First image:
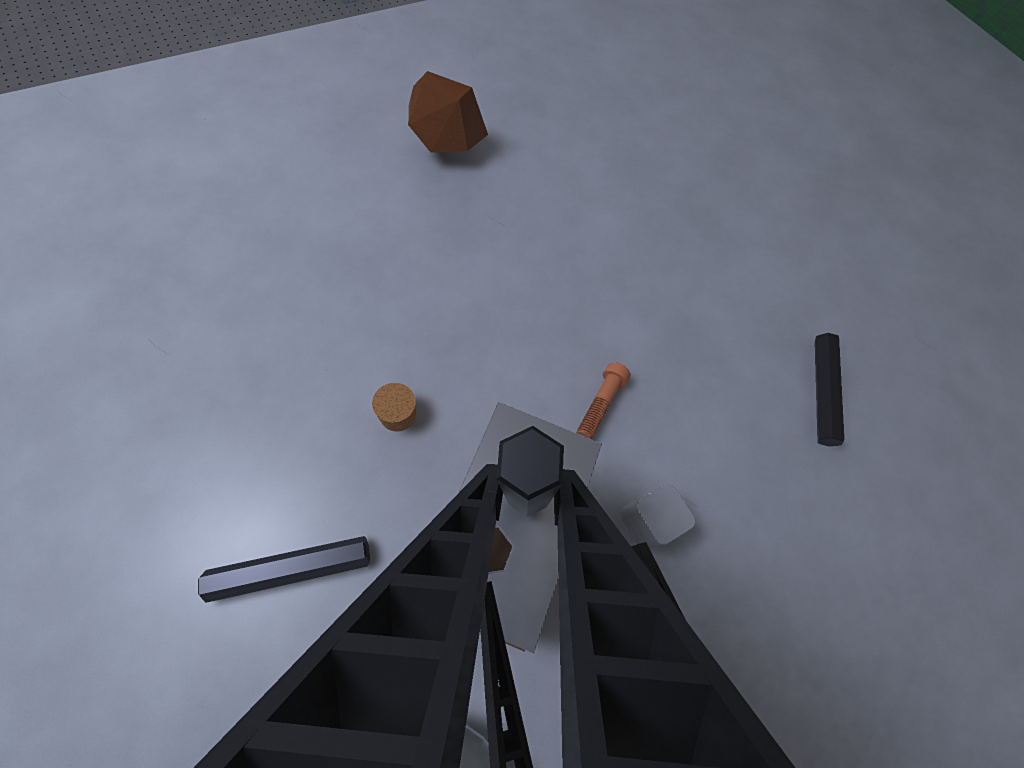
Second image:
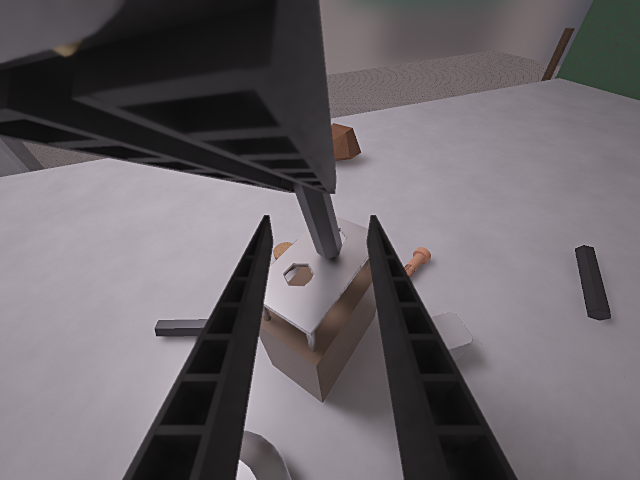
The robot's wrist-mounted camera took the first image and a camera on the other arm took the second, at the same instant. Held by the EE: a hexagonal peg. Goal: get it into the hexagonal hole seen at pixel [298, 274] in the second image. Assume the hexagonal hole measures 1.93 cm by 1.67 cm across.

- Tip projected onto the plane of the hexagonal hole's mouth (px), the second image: (330, 253)
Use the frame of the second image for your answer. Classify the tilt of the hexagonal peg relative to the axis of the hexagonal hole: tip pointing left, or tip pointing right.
Right
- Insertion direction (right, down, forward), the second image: [0.06, 0.71, 0.70]
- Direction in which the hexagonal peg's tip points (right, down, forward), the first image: [0.03, 0.29, 0.96]
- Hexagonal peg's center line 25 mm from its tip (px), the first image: (528, 489)
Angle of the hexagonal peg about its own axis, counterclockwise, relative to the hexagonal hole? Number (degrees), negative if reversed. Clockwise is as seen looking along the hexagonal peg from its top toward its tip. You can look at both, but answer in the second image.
17
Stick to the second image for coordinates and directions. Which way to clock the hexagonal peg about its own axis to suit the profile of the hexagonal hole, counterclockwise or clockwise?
Clockwise
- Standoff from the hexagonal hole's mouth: 3.3 mm
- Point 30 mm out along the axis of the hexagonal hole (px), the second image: (292, 241)
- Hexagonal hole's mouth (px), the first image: (489, 549)
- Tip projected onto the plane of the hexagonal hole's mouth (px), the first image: (527, 496)
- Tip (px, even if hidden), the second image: (329, 249)
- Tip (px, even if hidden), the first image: (528, 495)
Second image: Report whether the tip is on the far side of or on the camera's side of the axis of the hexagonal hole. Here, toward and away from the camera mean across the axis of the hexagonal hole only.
Far side
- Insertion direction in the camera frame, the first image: [-0.11, 0.38, 0.92]
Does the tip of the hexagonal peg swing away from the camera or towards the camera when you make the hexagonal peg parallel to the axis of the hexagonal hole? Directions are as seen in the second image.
Towards
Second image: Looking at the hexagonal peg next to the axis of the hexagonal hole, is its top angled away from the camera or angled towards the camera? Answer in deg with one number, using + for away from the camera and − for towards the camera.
-3
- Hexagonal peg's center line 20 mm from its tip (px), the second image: (323, 229)
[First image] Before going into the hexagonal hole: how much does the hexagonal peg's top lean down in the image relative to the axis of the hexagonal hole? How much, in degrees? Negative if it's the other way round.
6
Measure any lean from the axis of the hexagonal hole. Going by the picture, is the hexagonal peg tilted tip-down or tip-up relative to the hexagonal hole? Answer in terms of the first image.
tip-up
